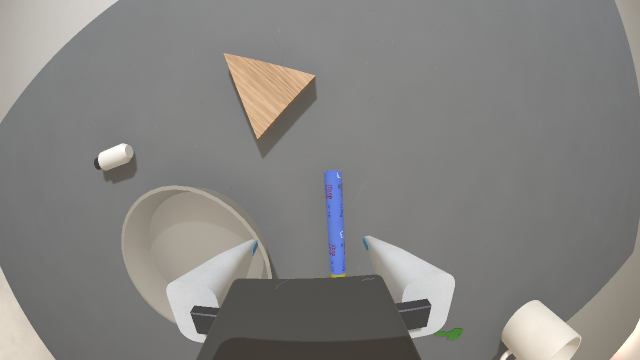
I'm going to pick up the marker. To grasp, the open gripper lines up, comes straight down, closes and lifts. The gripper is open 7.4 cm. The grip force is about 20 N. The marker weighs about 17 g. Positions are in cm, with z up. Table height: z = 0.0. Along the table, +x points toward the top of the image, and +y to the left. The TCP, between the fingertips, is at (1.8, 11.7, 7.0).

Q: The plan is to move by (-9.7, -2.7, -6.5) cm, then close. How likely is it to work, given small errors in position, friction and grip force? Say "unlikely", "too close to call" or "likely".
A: likely

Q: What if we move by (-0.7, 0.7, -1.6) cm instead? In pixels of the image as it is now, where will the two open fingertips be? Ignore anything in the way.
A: (253, 242) and (349, 239)

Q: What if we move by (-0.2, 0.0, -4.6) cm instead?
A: (267, 223) and (353, 220)

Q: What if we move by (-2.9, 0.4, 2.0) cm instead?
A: (250, 293) and (359, 290)

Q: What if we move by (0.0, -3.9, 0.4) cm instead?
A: (312, 245) and (416, 238)

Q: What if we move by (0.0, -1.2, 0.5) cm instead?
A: (274, 246) and (382, 241)

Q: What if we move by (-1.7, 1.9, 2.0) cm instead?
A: (227, 276) and (338, 276)

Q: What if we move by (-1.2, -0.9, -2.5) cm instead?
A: (275, 244) and (367, 241)
